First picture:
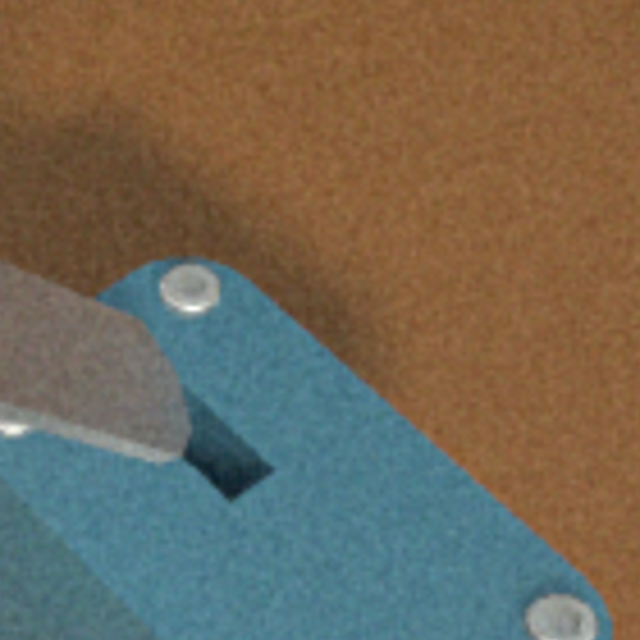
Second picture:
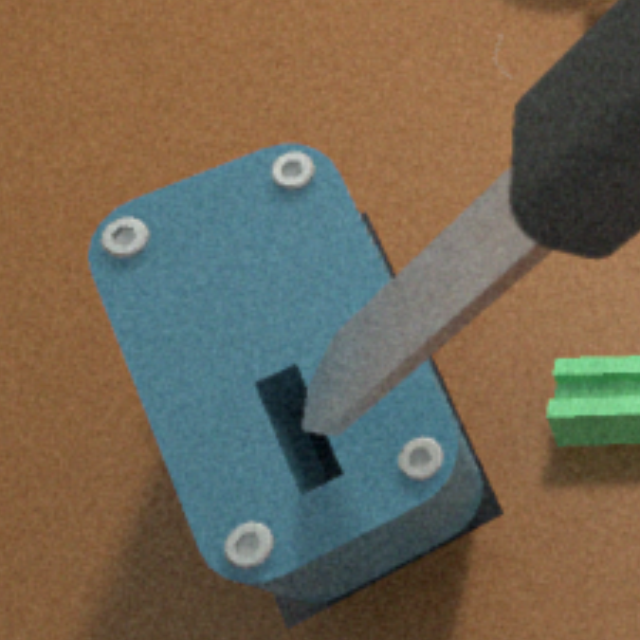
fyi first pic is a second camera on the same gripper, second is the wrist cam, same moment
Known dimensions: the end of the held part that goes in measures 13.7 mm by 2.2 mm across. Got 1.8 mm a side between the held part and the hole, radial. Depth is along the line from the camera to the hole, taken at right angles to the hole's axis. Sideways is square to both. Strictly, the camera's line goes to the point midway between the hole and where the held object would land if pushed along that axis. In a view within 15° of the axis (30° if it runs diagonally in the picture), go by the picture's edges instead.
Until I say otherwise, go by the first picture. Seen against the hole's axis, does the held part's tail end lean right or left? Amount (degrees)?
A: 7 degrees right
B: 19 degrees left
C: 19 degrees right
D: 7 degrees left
B
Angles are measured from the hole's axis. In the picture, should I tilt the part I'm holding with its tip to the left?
Yes
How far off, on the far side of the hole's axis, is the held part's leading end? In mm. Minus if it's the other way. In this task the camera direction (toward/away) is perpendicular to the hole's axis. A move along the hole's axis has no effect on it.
-2.3
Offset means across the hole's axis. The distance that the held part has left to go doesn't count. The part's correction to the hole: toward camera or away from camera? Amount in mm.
Away from camera, 2.3 mm.
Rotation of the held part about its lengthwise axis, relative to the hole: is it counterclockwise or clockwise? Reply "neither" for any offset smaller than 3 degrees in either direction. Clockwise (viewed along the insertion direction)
clockwise
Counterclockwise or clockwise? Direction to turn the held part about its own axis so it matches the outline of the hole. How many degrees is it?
counterclockwise, 28 degrees
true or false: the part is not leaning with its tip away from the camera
false
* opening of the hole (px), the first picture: [189, 426]
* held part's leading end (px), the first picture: [178, 401]
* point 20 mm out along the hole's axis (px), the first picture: [225, 324]
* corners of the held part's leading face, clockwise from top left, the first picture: [164, 375], [175, 371], [192, 428], [181, 432]
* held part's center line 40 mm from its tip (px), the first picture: [16, 344]
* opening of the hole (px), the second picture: [298, 428]
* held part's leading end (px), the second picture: [309, 408]
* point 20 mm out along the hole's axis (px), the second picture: [267, 401]
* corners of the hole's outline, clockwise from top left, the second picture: [253, 382], [296, 363], [344, 474], [300, 495]
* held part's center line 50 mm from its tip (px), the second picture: [496, 238]
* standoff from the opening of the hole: 8.1 mm
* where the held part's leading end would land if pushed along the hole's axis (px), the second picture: [320, 419]
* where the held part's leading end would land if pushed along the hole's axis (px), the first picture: [165, 440]
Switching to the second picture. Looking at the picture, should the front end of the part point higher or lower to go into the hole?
higher
